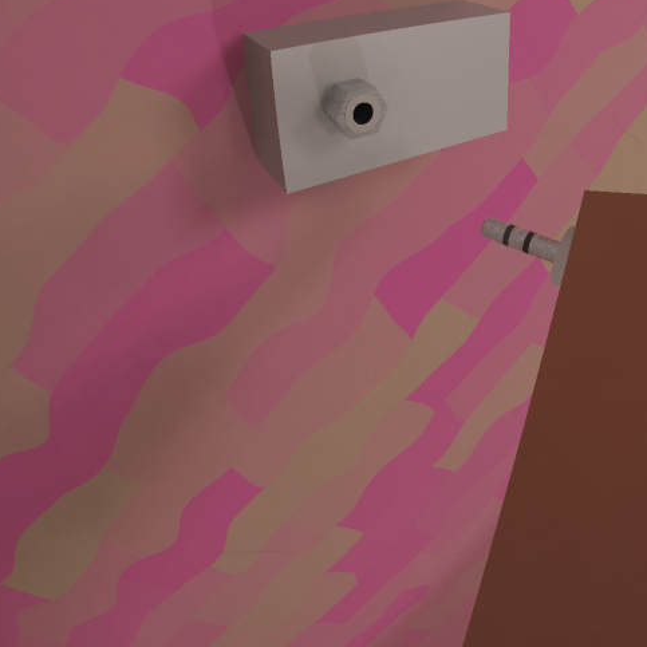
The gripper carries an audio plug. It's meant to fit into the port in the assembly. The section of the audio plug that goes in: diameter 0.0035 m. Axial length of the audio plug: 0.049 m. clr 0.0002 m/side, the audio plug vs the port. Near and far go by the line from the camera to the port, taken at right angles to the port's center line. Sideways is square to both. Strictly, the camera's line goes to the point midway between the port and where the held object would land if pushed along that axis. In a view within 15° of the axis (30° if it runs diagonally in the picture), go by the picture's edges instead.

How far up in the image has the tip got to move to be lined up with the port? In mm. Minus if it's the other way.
4.4
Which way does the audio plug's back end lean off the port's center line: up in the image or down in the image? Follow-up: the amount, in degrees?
Up, 12°
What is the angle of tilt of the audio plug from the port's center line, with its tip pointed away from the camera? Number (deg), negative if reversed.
-21
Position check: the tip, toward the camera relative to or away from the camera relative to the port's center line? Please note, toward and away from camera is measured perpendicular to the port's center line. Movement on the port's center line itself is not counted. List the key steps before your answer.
Tip at (484, 226), port at (363, 113)
Gap along the axis ≈ 20.8 mm
Pushed straight in, it lands at (416, 179)
Its miss has a component of 80.8 px away from the camera
Scale that way ≈ 4.58 px/mm
Offset = 80.8 / 4.58 = 17.6 mm
Final answer: Away
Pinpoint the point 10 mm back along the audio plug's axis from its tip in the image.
(540, 246)
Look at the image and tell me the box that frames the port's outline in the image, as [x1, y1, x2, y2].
[352, 102, 373, 124]
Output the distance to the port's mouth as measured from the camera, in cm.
10.7 cm
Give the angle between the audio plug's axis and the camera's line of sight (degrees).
68°
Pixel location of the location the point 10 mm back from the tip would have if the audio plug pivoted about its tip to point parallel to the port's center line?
(525, 253)
